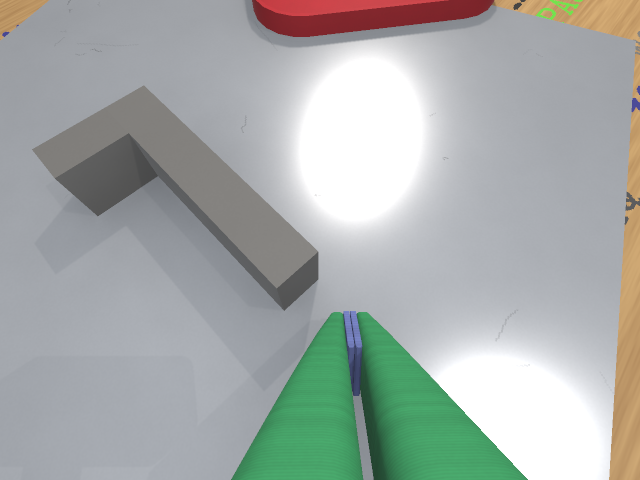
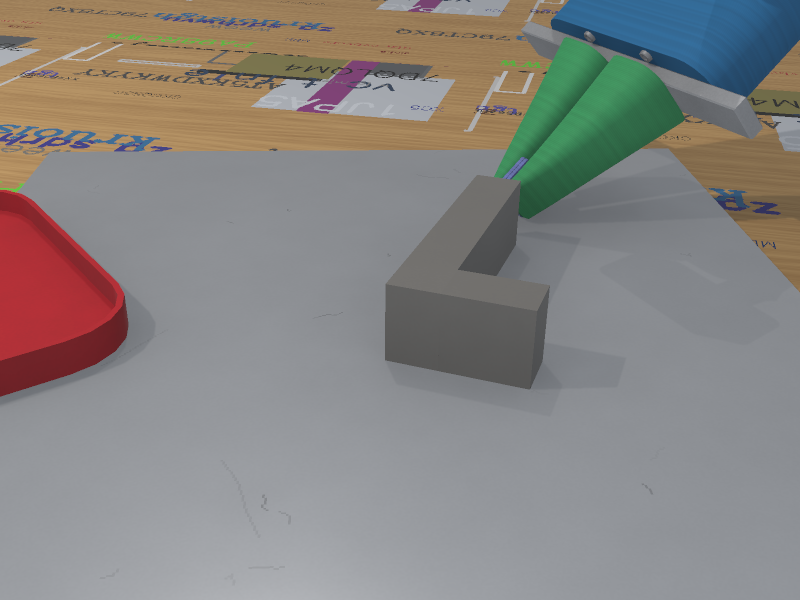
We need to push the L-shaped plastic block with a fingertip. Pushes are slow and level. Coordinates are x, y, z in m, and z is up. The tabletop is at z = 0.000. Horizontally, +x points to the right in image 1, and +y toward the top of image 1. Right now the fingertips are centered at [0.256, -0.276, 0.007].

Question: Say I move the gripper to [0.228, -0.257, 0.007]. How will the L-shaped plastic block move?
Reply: It slides along with almost no turn.
